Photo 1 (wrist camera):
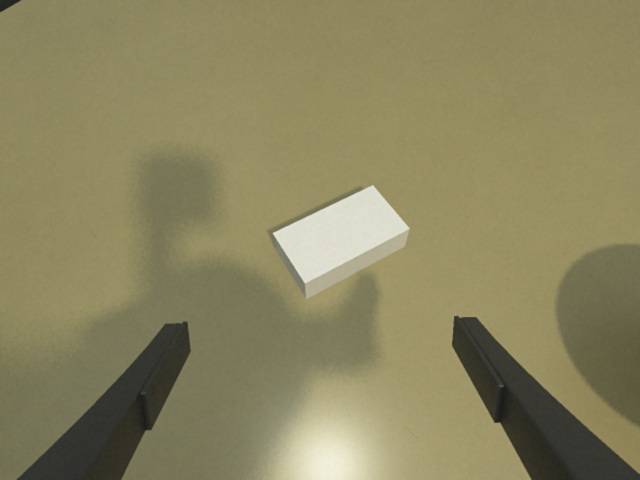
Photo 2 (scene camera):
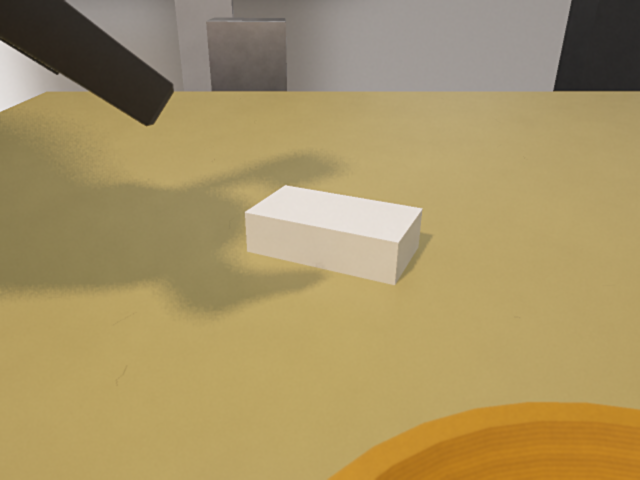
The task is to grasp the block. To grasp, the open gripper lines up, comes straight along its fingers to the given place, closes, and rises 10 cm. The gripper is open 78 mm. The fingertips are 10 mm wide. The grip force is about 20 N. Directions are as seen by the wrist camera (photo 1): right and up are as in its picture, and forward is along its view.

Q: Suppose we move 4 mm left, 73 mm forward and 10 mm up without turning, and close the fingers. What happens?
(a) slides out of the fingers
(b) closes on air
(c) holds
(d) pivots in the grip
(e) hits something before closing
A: a

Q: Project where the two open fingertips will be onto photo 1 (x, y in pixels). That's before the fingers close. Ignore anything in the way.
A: (227, 280) and (398, 276)
